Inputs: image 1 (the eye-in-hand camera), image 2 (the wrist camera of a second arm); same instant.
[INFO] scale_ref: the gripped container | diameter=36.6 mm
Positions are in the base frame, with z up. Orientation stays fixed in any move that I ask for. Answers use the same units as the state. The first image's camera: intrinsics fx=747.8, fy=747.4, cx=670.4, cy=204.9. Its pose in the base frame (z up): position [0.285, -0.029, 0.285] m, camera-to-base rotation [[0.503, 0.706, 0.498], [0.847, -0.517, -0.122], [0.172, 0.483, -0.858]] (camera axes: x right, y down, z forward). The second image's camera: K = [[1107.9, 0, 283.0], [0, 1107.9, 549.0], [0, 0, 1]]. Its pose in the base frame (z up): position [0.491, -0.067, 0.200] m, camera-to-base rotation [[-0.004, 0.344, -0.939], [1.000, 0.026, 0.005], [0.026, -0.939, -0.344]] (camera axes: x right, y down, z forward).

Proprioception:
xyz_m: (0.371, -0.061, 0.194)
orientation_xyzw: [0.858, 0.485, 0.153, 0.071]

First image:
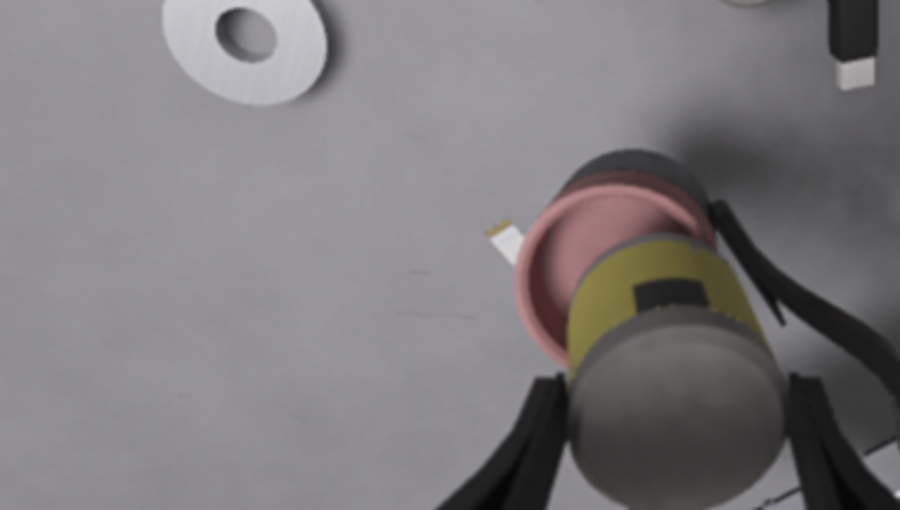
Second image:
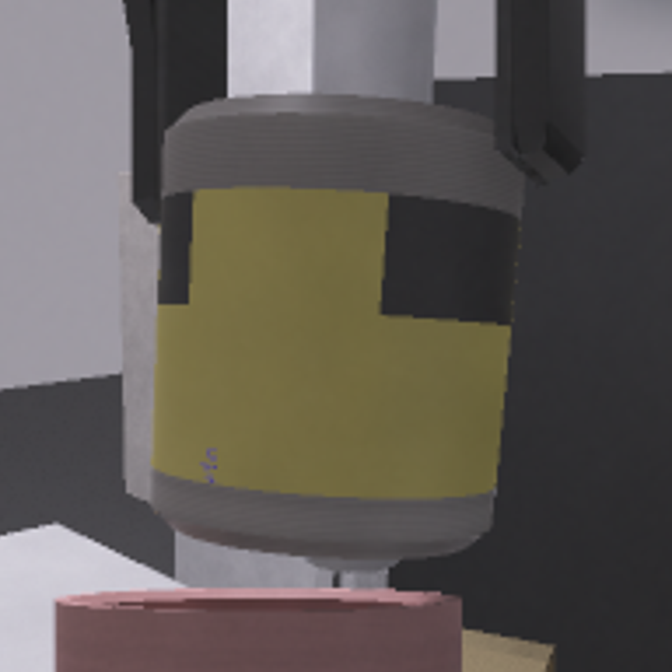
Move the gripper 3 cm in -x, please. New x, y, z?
(0.341, -0.061, 0.194)
